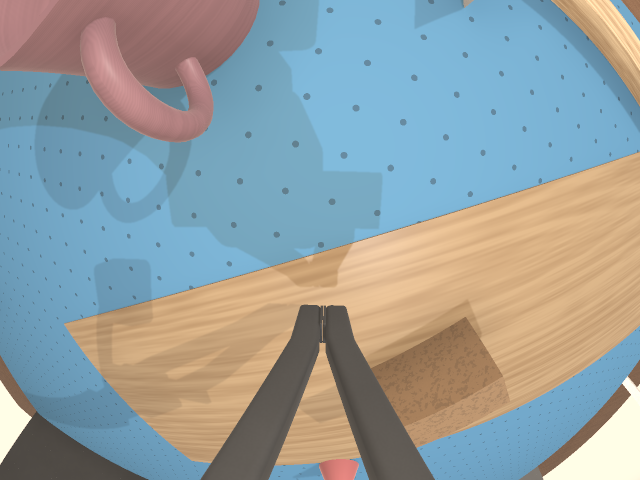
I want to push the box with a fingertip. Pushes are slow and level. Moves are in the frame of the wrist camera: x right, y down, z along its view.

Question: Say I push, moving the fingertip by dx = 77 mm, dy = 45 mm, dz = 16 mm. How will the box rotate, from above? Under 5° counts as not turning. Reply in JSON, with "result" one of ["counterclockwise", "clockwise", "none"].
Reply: {"result": "clockwise"}

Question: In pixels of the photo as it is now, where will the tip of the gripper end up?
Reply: (447, 371)

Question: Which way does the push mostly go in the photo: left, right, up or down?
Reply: right

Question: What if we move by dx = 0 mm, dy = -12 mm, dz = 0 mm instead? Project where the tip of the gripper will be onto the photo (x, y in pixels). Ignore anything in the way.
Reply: (323, 289)
